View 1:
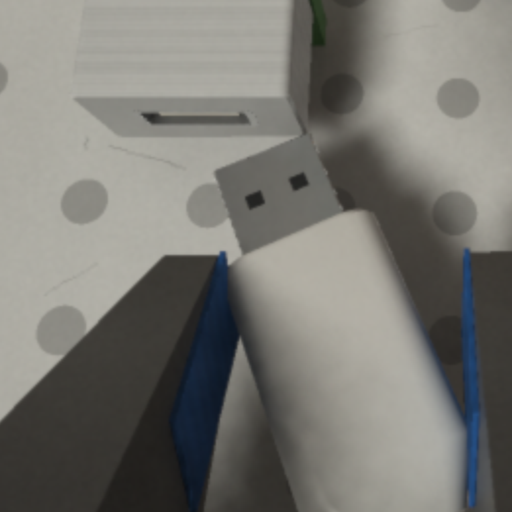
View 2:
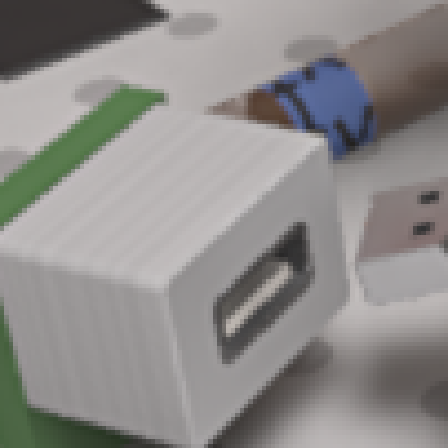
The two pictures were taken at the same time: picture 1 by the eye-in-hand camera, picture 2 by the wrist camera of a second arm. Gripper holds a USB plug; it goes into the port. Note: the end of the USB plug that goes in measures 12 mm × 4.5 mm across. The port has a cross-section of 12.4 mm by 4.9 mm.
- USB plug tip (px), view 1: [265, 158]
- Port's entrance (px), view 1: [197, 118]
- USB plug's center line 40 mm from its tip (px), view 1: [394, 491]
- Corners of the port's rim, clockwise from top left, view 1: [139, 112], [244, 112], [252, 124], [151, 124]
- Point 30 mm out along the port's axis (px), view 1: [171, 380]
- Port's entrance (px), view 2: [264, 291]
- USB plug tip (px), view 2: [370, 249]
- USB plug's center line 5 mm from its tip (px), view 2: [426, 237]
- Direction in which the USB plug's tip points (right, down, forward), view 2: [-0.96, 0.20, 0.21]
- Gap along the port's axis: 5.1 mm
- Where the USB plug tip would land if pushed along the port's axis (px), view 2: [319, 238]
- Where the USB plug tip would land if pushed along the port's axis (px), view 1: [267, 118]

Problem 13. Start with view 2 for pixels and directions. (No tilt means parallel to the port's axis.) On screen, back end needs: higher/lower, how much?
Lower, 24°

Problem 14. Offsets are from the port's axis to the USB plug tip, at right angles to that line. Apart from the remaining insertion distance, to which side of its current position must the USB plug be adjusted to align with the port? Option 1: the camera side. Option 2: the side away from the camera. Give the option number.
1

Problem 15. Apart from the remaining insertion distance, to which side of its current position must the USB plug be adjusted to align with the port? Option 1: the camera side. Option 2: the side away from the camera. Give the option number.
1

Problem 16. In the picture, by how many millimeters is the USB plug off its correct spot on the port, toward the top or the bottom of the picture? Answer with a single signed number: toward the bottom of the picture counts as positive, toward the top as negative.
-5.4 mm

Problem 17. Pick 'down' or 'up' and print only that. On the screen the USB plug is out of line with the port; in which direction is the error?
up

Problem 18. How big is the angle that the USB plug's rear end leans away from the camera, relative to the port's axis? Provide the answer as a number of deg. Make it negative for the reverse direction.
12

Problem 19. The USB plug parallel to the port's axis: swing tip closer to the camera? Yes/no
No

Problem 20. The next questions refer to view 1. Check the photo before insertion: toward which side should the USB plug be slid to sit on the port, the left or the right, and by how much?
The left, 8.3 mm

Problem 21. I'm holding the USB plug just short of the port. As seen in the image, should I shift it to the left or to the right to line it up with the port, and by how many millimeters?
To the left, 8.3 mm

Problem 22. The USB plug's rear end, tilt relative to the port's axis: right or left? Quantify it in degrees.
Right, 21 degrees

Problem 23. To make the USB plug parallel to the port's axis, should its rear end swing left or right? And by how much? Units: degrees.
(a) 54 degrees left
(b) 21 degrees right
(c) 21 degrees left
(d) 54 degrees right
c
